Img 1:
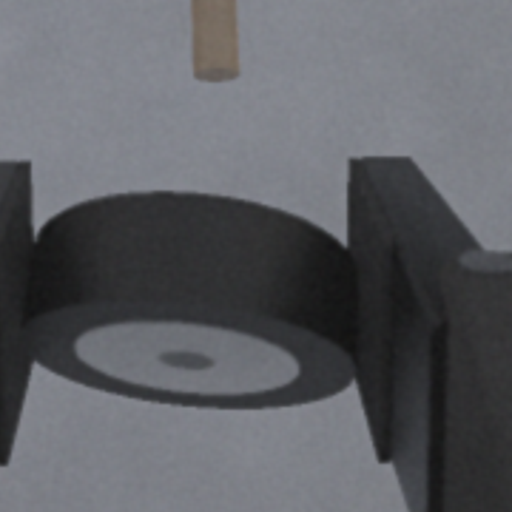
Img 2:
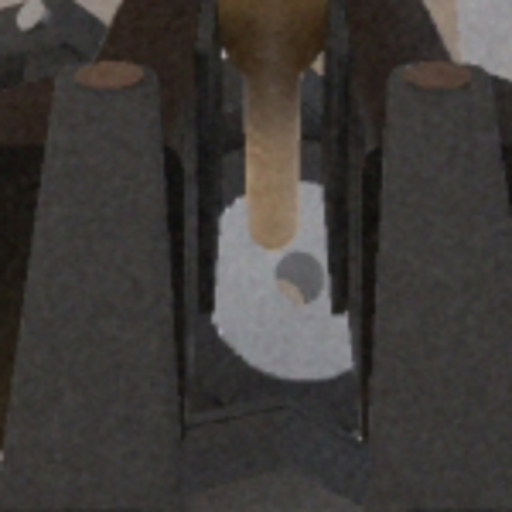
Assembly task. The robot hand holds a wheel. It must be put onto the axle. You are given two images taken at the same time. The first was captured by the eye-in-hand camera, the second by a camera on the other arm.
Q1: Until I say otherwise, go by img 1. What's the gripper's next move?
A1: Tilt the wheel's back end 7 degrees right and 12 degrees to the far side, pivoting on its leading end. Shift the wheel 2.8 mm right and 3.1 mm to the near side. Then slide it straight on.
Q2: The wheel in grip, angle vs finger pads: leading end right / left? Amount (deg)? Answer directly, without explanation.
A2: right, 6 degrees
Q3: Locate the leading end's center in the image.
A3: (196, 255)
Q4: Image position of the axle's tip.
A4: (216, 74)
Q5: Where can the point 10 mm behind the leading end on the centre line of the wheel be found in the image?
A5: (187, 348)
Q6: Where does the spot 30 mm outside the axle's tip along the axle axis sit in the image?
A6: (226, 359)
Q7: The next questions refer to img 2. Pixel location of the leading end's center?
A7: (299, 277)
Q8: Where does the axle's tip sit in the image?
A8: (272, 225)
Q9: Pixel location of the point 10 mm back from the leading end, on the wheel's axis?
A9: (282, 301)
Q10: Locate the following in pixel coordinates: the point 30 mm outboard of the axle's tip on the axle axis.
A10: (271, 338)
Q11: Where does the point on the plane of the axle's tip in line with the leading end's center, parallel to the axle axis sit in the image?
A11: (302, 200)
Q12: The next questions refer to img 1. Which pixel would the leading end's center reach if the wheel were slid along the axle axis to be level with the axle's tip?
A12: (191, 84)
